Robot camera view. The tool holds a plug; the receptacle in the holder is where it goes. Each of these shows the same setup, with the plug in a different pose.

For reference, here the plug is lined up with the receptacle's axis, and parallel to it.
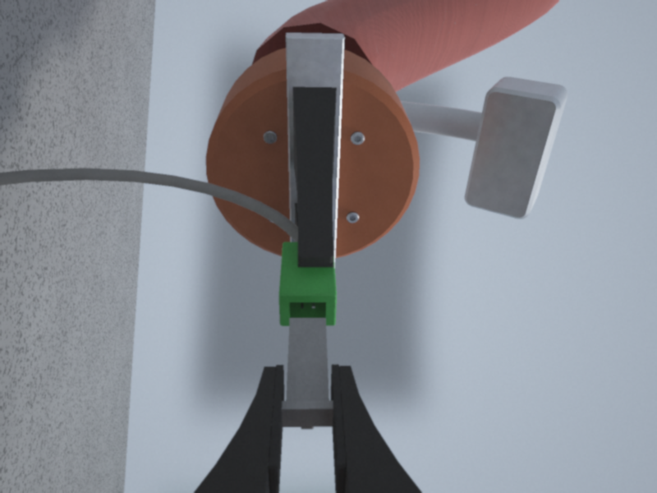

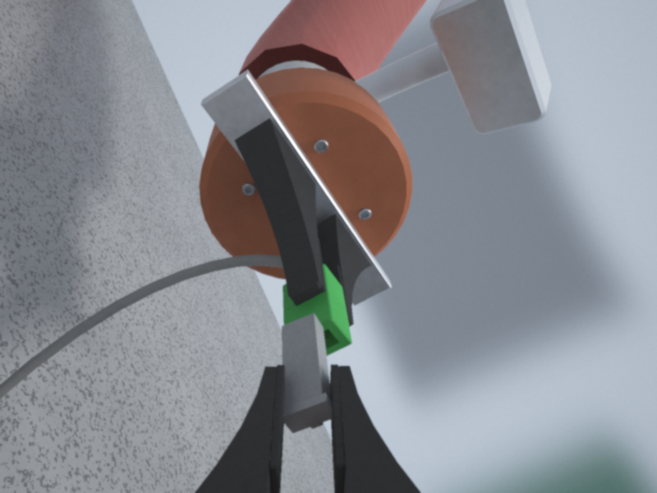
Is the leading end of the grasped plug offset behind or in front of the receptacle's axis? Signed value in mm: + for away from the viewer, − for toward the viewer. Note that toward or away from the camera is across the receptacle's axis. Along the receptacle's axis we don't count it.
-7.5
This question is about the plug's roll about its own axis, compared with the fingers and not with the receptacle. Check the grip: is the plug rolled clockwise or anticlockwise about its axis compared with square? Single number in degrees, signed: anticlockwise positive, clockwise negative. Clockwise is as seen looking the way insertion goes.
+26
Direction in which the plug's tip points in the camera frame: [-0.09, -0.56, 0.82]

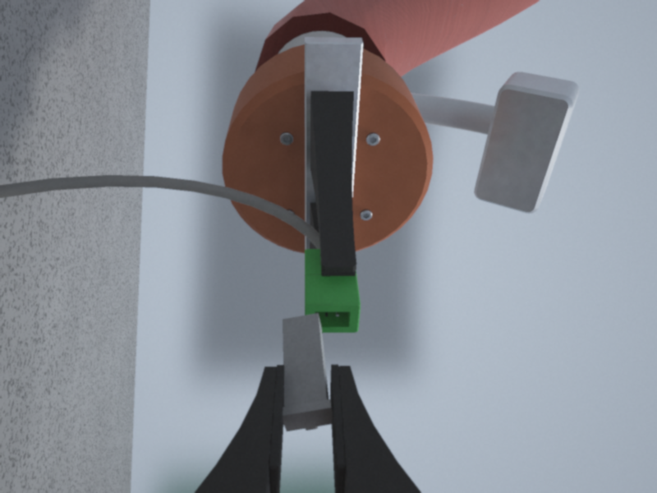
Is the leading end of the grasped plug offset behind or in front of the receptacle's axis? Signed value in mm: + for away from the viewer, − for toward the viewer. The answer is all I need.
-6.9
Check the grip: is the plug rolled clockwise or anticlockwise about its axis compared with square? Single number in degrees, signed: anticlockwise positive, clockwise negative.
+10
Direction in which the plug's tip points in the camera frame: [-0.09, -0.62, 0.78]

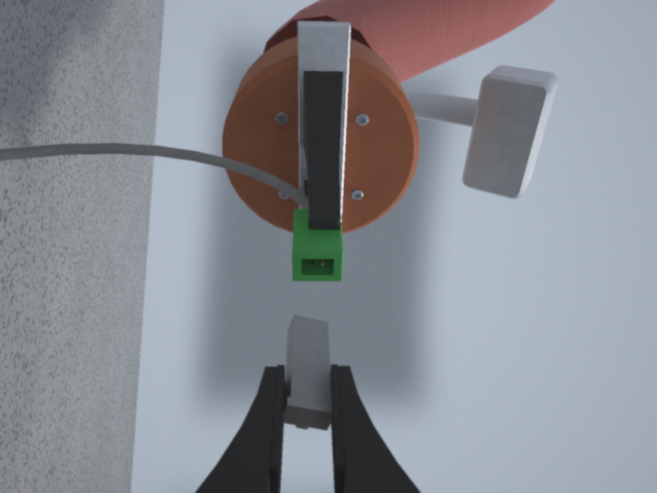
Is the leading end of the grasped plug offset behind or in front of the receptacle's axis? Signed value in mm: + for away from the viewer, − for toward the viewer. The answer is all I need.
0.0
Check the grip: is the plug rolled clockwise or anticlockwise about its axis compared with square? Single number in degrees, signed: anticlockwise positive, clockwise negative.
-17
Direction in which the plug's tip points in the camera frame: [-0.03, -0.57, 0.82]

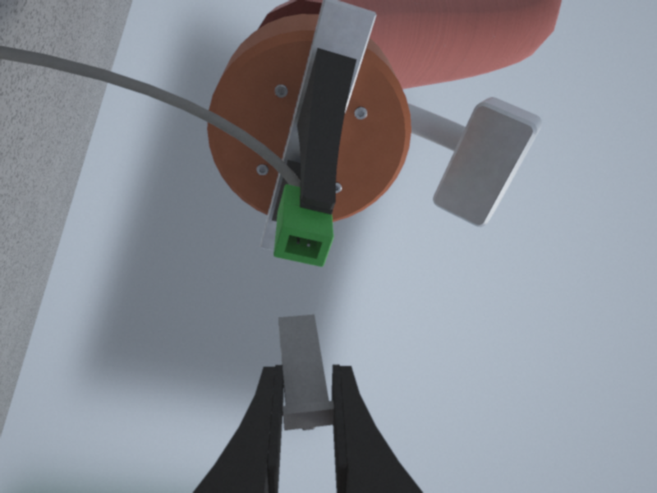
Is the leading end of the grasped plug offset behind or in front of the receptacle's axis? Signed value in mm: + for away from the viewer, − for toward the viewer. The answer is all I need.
+7.5
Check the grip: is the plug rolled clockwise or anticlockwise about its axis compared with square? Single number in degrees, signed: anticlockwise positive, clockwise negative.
0
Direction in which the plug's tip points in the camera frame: [-0.14, -0.62, 0.77]

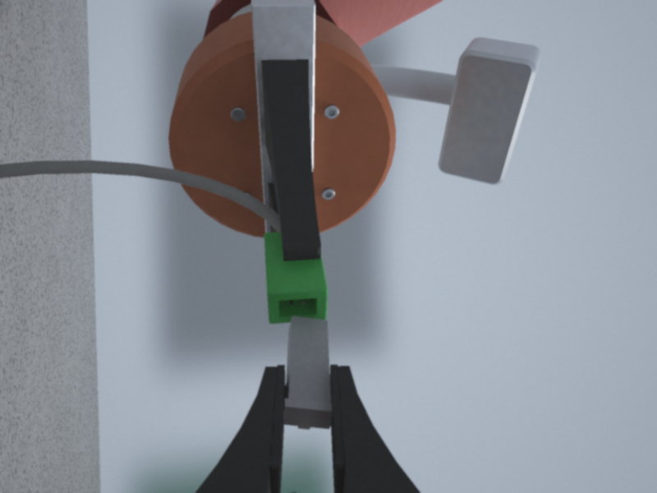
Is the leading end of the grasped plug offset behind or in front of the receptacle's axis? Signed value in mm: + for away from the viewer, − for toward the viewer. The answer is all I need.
+4.6
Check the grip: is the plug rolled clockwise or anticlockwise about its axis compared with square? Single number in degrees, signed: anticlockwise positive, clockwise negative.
-10
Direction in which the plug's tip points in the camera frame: [-0.03, -0.57, 0.82]

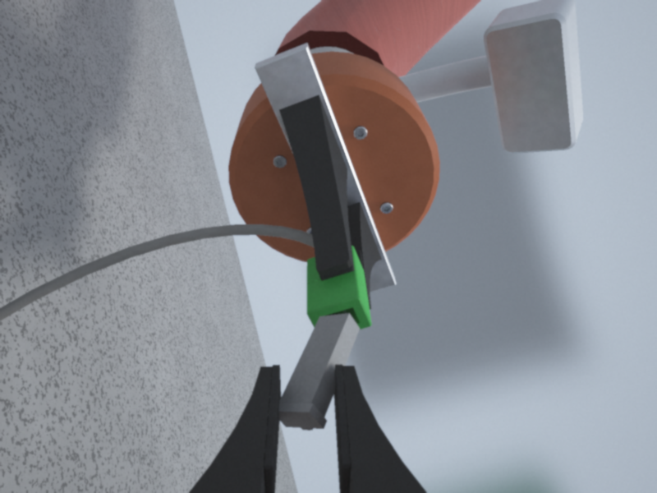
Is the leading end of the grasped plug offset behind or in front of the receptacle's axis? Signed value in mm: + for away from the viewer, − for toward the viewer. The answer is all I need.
-6.2
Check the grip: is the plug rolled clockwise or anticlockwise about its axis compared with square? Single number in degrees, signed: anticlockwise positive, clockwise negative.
+33
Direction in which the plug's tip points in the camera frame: [0.34, -0.65, 0.68]

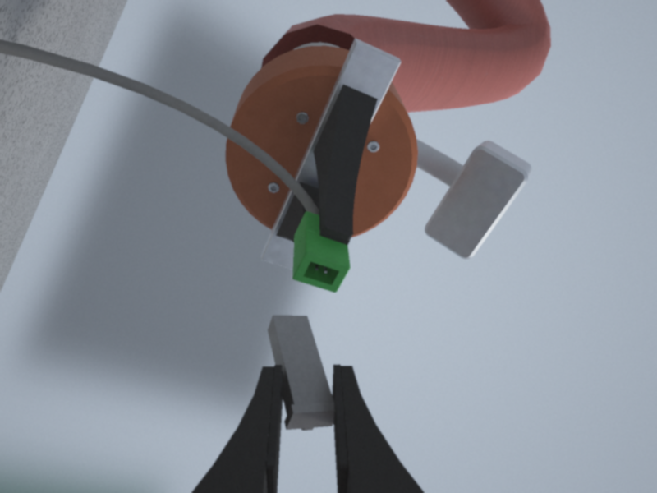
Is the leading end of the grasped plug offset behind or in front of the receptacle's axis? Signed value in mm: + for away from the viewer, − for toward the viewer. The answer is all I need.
-6.4
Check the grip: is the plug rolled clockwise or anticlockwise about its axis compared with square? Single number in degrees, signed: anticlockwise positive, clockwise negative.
-16
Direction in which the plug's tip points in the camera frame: [-0.26, -0.64, 0.73]
